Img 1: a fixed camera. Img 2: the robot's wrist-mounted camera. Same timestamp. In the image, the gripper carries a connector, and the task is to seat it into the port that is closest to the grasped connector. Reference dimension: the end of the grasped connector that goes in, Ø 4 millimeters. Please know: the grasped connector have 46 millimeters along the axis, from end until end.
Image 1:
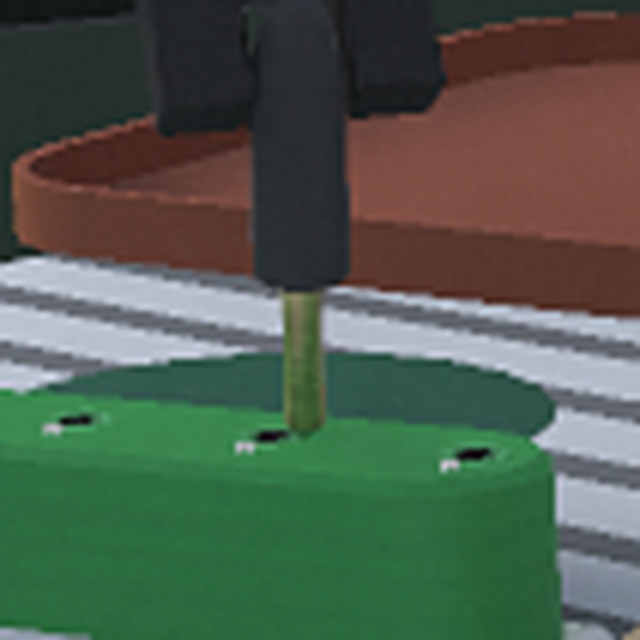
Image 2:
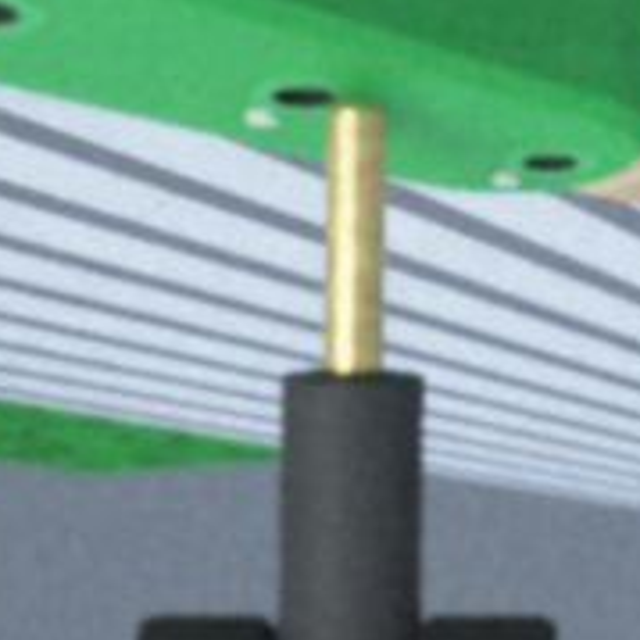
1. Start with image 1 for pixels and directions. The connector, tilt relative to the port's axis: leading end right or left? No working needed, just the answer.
Left

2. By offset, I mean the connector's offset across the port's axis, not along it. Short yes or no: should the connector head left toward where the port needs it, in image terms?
Yes

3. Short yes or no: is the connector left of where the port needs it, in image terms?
No

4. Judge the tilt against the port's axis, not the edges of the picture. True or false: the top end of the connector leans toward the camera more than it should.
True

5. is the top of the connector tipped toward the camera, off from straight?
yes

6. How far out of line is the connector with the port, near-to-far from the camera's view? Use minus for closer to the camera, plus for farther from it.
+1 mm

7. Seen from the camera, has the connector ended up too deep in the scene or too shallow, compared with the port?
Too deep
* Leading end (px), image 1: (305, 426)
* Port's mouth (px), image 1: (270, 436)
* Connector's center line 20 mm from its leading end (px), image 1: (301, 252)
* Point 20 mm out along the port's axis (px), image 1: (257, 242)
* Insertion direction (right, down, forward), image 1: [0.08, 0.99, 0.12]
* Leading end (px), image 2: (357, 102)
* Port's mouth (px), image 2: (303, 97)
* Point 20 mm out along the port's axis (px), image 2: (294, 398)
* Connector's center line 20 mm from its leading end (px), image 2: (352, 406)
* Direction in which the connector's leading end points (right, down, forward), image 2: [0.02, -1.00, -0.02]
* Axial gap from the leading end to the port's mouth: 1 mm
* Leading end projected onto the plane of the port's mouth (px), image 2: (357, 95)
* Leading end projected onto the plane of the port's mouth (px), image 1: (305, 432)
